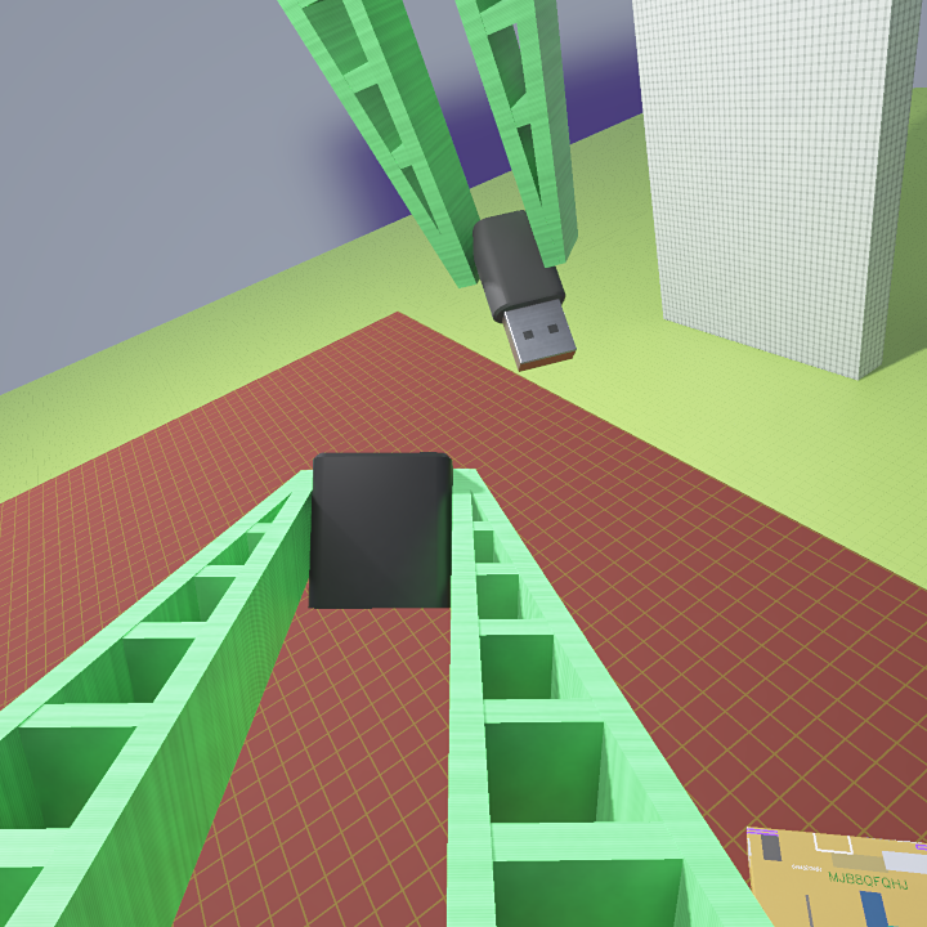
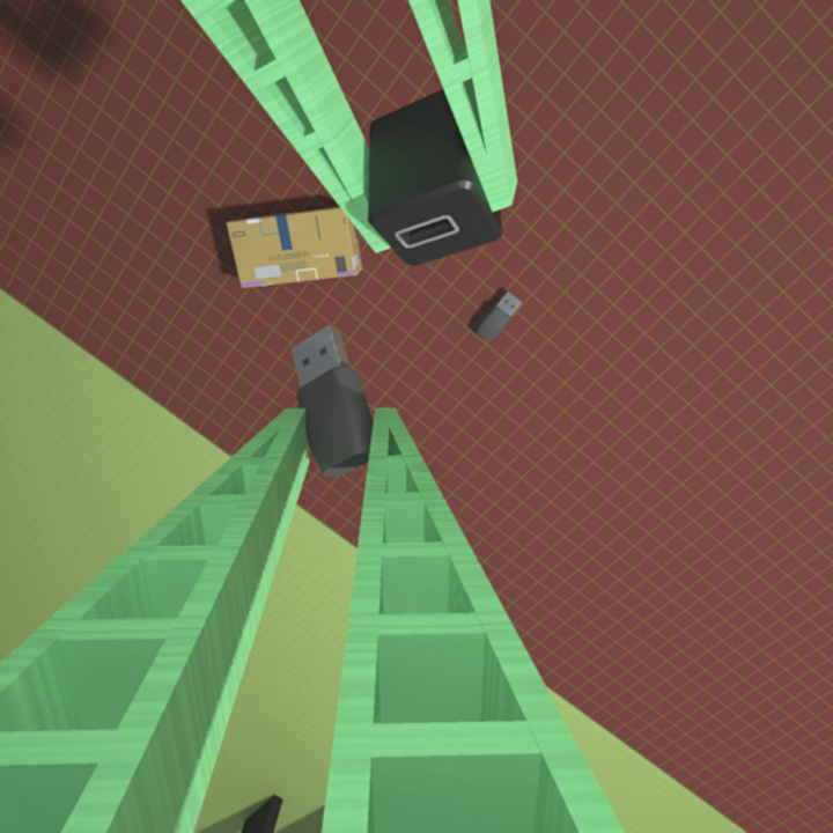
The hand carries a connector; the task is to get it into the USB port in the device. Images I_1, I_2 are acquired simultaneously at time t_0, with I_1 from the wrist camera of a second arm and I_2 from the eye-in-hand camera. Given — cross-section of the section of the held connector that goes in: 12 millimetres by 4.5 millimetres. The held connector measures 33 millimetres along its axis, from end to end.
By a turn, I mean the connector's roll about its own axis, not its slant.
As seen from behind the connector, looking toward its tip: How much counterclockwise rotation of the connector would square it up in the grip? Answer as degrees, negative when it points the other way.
-32
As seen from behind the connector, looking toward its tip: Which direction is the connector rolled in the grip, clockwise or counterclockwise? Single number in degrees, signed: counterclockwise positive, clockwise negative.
32
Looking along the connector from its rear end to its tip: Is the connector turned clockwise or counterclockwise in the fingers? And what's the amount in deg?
32° counterclockwise
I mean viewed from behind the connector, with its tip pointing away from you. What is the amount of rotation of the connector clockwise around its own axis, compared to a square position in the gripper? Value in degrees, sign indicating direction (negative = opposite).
-32
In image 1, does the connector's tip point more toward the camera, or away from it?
toward
